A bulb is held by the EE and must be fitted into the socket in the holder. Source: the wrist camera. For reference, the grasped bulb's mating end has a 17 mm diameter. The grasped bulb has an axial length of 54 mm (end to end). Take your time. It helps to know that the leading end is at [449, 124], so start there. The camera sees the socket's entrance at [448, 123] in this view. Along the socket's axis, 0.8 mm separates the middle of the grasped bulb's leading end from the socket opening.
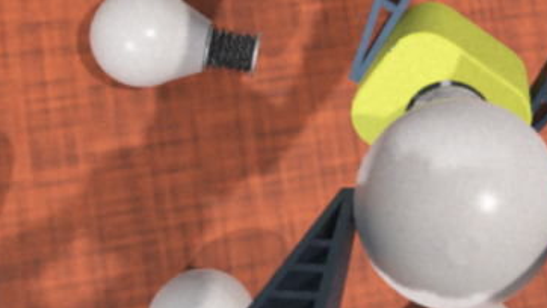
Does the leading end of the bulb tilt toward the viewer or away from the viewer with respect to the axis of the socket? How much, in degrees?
4° away
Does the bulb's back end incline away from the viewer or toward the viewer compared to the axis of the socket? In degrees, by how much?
4° toward
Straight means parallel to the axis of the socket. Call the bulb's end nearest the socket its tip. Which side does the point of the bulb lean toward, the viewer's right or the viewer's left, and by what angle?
The viewer's left, 4°
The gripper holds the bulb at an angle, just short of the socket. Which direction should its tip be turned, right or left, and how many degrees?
Right, 4 degrees
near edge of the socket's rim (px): [452, 80]
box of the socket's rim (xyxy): [403, 80, 494, 164]
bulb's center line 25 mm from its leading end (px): [455, 173]
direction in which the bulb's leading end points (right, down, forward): [-0.03, -0.24, 0.97]
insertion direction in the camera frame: [0.04, -0.29, 0.96]
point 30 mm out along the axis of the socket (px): [441, 192]
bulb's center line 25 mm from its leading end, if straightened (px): [444, 181]
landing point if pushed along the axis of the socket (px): [449, 123]
